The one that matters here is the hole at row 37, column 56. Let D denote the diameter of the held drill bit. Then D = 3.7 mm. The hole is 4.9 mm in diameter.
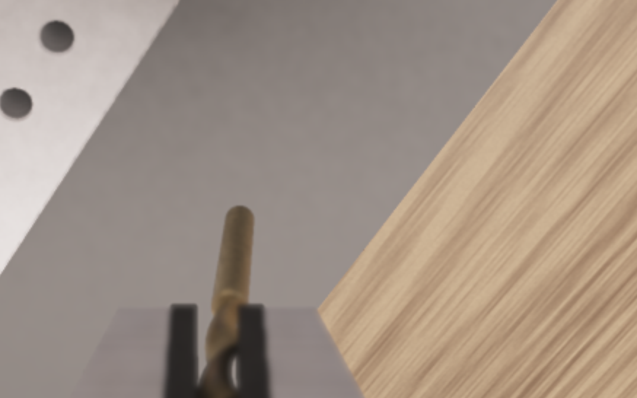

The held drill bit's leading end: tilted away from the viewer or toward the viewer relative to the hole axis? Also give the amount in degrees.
Away, 11°
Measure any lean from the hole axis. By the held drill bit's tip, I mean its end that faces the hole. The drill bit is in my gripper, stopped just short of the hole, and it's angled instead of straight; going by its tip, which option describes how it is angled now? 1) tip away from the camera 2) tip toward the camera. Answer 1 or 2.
1
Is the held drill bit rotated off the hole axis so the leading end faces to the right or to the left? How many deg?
Right, 6°
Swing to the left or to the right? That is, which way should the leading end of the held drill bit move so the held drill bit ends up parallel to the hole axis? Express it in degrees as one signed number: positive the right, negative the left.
-6
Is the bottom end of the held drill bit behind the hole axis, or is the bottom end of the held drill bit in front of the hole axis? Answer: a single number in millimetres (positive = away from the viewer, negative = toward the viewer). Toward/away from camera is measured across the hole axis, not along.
12
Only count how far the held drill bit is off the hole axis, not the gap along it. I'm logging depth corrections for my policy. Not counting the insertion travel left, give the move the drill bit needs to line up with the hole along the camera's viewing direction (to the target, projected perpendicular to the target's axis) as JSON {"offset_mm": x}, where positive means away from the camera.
{"offset_mm": -12}
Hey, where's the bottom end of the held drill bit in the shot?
(239, 218)
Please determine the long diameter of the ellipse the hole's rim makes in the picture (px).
35 px
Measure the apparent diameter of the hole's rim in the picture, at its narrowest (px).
32 px
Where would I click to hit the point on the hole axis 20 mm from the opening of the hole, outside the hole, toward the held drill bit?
(31, 94)
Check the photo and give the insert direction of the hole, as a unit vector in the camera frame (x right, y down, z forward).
[0.00, -0.29, 0.96]
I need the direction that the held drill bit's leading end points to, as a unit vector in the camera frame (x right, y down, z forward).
[0.06, -0.10, 0.99]
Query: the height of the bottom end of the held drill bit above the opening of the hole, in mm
21 mm
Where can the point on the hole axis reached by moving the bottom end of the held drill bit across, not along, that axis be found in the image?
(30, 96)
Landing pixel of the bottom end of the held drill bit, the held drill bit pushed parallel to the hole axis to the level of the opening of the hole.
(236, 145)
